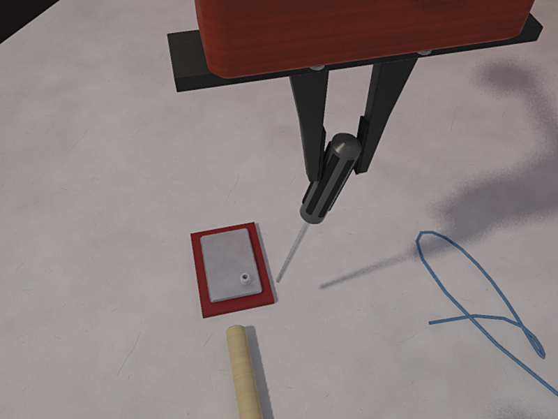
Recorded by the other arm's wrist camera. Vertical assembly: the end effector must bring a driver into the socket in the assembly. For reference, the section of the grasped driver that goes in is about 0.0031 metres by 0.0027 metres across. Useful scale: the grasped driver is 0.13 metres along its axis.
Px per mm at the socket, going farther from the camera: 1.3
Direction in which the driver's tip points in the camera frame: [-0.21, 0.54, 0.82]
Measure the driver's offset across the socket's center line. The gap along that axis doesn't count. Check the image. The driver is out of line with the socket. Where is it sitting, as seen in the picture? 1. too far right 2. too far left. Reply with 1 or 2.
1
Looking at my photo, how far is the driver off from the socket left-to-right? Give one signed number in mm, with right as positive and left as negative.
+20.8 mm
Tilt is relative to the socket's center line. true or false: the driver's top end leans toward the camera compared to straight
true
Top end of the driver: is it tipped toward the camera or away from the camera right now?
toward
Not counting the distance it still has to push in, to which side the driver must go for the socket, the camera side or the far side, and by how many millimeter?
To the far side, 23.0 mm.
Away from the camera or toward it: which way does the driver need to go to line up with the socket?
away
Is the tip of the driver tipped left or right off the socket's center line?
Left
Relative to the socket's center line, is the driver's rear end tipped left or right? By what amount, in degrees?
Right, 12 degrees
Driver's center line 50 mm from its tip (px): (298, 240)
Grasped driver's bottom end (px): (278, 280)
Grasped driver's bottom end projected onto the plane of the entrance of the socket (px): (278, 305)
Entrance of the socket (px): (245, 276)
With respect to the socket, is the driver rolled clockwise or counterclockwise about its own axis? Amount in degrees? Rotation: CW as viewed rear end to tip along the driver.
Can't tell exactly from this view: somewhere between 37 degrees clockwise and 21 degrees counterclockwise. A closer look or another angle would help.
